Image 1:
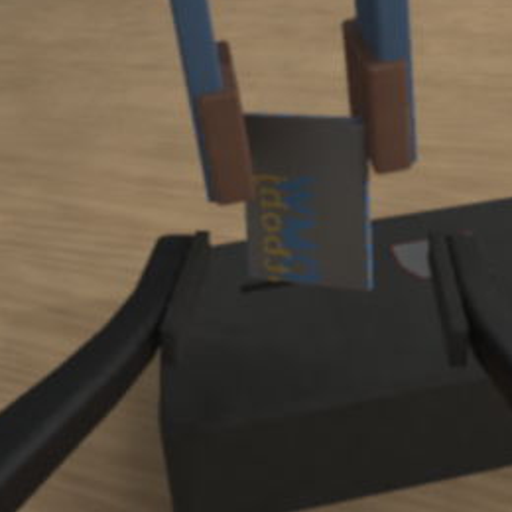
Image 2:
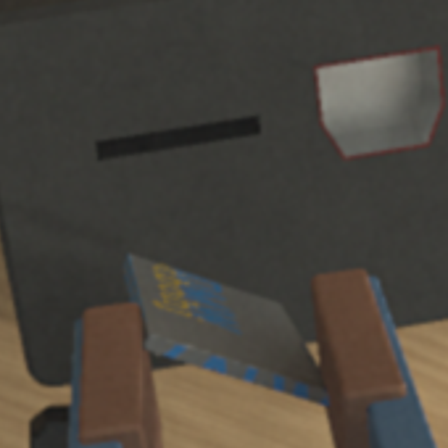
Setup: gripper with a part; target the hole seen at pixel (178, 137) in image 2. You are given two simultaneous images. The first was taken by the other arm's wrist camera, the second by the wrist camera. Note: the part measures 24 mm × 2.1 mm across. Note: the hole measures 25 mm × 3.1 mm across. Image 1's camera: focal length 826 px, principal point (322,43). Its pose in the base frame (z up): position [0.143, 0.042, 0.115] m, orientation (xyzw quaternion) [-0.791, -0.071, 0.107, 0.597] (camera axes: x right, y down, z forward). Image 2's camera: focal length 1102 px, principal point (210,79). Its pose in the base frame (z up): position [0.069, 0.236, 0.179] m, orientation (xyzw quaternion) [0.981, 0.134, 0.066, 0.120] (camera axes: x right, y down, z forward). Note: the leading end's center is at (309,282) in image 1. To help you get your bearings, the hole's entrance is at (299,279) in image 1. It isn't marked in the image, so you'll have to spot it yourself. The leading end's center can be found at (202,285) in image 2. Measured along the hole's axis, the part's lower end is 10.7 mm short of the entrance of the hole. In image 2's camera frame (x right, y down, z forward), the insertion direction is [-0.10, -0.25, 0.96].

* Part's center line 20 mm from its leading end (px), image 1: (304,179)
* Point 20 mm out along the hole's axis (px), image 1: (290,193)
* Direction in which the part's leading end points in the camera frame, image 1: [0.04, 0.99, 0.14]
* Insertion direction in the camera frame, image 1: [0.08, 0.96, 0.26]
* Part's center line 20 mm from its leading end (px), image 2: (224,334)
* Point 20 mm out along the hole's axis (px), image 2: (189,183)
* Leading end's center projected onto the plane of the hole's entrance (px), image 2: (196,255)
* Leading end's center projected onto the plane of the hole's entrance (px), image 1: (314,332)

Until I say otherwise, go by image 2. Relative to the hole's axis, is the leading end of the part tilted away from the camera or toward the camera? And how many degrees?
6.2° away

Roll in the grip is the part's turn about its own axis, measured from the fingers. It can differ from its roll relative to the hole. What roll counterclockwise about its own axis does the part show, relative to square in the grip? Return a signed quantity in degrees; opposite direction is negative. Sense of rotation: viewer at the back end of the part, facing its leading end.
-29.1

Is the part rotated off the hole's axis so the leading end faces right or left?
Left

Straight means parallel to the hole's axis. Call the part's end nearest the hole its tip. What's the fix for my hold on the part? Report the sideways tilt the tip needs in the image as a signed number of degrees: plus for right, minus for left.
4.2°

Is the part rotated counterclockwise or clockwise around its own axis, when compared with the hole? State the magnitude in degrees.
29.7° clockwise

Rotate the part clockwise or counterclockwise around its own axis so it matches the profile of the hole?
Counterclockwise

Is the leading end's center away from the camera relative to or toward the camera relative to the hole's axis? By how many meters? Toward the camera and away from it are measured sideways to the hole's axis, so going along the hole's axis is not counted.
0.0194 m away

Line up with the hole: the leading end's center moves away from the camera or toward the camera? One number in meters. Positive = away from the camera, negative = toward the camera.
-0.0194

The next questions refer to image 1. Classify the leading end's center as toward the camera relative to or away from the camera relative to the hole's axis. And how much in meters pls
0.0193 m toward

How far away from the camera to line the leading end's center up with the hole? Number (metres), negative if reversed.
0.0193

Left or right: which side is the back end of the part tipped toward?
Right

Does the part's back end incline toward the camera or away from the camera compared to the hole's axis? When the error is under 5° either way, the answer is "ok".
Away

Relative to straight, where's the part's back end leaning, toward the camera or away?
It's leaning away from the camera.
